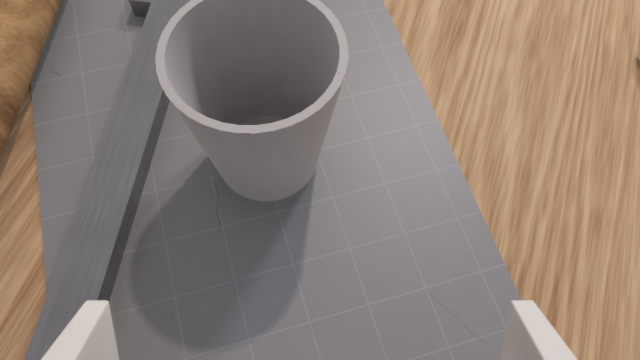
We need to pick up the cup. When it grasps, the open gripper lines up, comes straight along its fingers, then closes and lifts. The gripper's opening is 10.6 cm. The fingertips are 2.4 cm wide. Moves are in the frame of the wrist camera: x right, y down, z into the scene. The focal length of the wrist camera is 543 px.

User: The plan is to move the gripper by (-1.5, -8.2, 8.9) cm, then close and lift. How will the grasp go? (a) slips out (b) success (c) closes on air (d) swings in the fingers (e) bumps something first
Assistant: b
